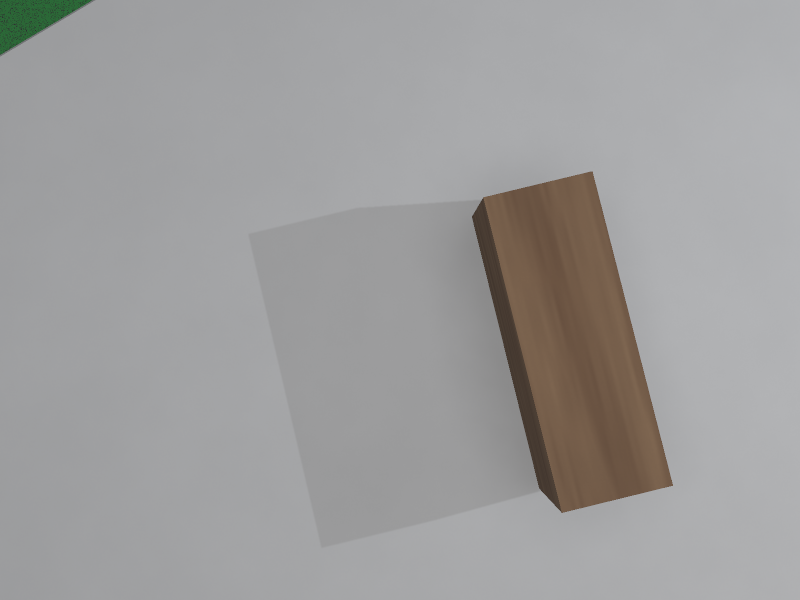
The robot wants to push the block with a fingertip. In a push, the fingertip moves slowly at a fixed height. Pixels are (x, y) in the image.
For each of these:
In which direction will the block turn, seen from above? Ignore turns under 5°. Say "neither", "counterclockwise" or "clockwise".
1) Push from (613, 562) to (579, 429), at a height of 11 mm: neither
